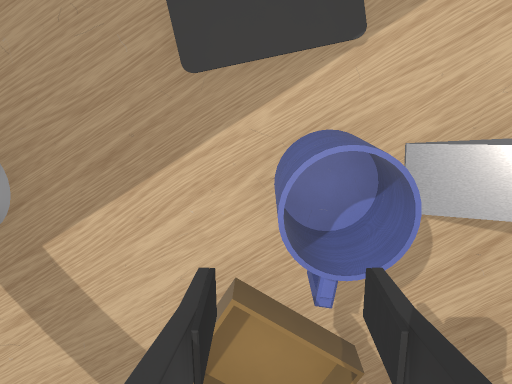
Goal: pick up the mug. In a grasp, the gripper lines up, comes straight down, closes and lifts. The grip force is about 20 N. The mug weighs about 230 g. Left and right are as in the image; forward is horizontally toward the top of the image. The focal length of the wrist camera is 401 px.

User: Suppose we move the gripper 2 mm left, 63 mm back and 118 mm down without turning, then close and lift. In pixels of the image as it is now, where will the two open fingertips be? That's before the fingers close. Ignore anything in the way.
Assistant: [234, 290] and [315, 290]

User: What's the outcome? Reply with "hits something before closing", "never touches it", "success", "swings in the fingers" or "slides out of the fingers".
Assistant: hits something before closing

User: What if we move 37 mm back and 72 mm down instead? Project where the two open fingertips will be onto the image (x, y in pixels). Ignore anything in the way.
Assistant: [231, 288] and [330, 288]

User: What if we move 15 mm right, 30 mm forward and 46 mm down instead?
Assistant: [256, 190] and [376, 190]

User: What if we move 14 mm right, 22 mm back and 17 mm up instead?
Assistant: [250, 369] and [409, 370]

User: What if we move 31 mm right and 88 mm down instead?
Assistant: [283, 220] and [379, 220]

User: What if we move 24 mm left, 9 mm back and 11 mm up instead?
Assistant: [148, 327] and [303, 327]

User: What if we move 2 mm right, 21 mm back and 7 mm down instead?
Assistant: [223, 328] and [361, 328]

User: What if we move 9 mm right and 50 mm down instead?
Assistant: [244, 243] and [357, 243]
